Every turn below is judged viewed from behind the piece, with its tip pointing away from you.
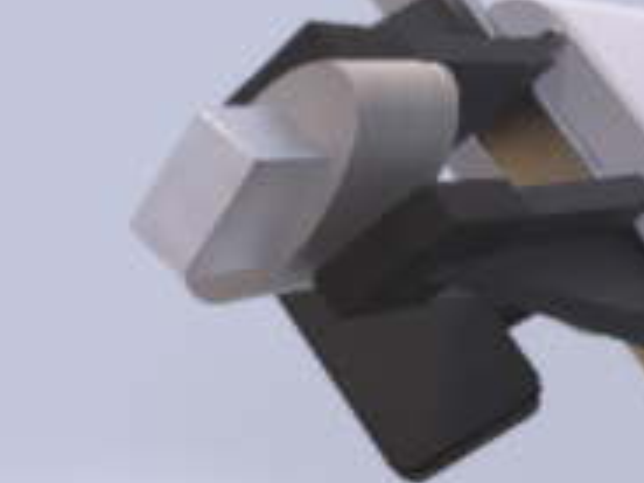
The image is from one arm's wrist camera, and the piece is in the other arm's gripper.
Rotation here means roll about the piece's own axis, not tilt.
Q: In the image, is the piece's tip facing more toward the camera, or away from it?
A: Toward
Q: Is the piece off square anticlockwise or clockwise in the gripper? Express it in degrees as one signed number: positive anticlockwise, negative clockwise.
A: -14
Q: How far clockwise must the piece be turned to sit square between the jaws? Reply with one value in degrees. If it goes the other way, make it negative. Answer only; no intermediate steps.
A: -14
